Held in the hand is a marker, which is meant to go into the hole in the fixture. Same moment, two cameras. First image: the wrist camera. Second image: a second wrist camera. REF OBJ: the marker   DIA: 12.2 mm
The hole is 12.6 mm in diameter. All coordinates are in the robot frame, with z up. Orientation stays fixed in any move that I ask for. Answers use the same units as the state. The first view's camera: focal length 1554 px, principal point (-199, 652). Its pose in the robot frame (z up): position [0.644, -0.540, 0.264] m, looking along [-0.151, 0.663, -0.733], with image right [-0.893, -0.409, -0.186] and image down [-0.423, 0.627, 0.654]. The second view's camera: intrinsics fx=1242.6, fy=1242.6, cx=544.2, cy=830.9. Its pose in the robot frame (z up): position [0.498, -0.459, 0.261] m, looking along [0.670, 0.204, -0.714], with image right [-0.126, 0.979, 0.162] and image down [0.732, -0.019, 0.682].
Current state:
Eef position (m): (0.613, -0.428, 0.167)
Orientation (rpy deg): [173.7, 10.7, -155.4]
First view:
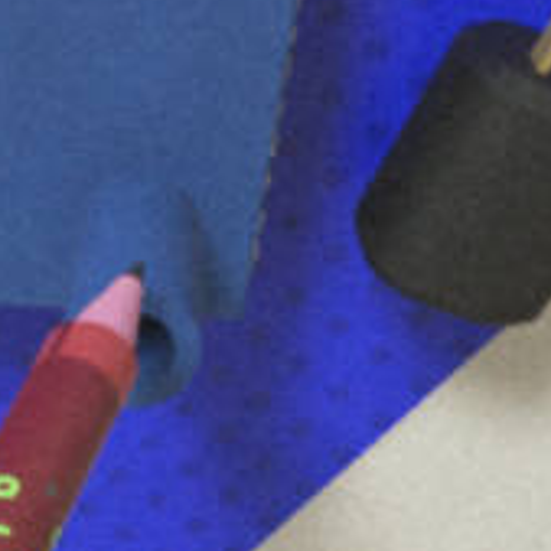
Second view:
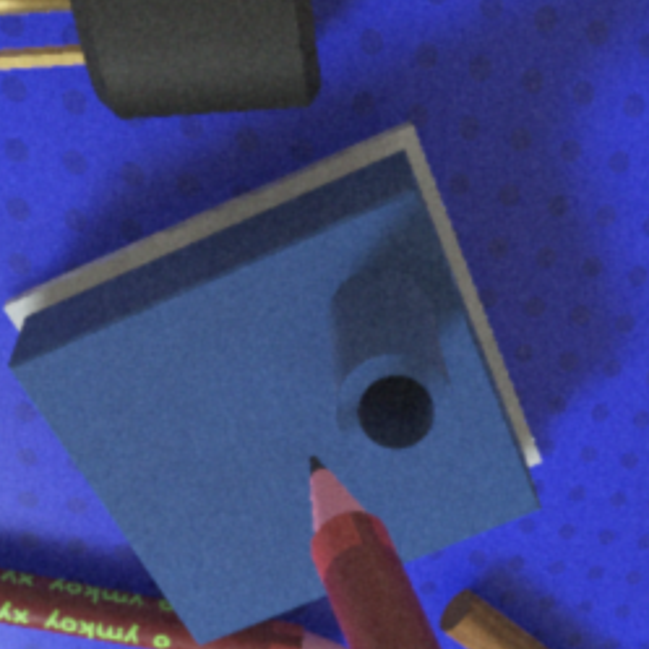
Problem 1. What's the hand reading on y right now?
-0.428 m
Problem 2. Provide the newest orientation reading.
[173.7, 10.7, -155.4]
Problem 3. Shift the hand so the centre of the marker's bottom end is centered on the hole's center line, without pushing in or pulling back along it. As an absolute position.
(0.606, -0.415, 0.167)
